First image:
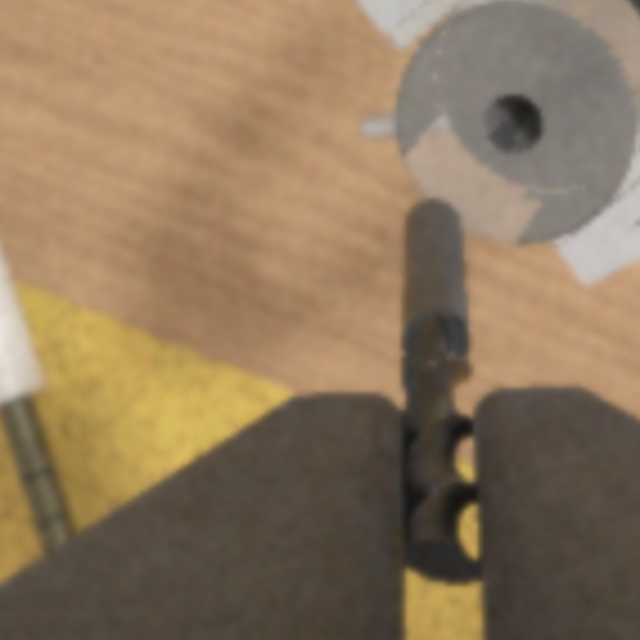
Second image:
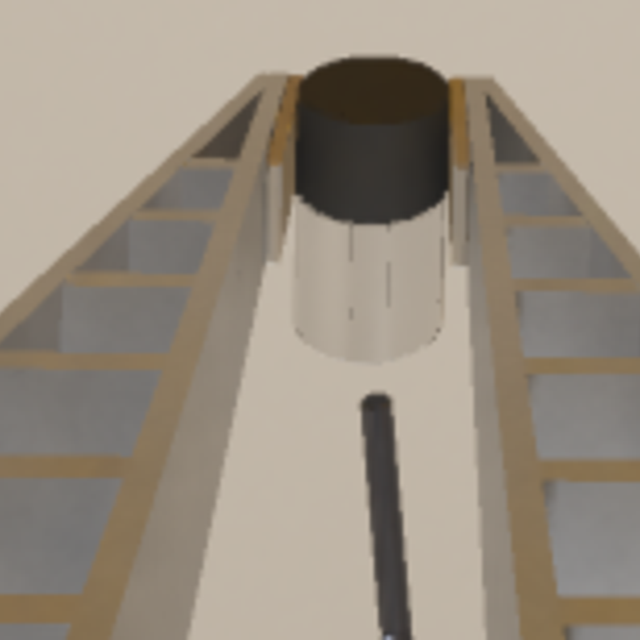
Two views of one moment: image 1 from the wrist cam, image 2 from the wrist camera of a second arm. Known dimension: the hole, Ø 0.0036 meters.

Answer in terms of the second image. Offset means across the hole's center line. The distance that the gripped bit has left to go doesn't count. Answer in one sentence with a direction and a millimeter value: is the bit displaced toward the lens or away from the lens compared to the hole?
It is displaced 4 mm away from the lens.

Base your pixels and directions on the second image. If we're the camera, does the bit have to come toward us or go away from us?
toward us

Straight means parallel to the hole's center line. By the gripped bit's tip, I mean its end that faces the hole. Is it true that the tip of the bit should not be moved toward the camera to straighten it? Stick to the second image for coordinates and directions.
No

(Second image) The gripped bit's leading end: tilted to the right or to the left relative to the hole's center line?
Left

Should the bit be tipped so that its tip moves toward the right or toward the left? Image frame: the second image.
Its tip should move toward the right.

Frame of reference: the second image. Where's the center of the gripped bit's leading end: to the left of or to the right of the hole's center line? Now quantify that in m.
0.001 m right

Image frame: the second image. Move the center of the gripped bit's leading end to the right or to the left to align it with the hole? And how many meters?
0.001 m left
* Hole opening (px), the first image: (513, 123)
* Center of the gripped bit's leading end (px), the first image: (433, 226)
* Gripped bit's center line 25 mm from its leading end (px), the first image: (436, 357)
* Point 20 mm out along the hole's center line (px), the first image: (453, 205)
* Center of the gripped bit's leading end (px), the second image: (375, 398)
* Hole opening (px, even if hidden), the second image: (368, 319)
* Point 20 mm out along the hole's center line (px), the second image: (363, 505)
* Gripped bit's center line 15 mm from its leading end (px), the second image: (388, 547)
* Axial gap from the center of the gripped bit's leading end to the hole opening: 0.011 m
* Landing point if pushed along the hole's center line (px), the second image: (378, 294)
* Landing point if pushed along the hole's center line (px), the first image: (468, 178)
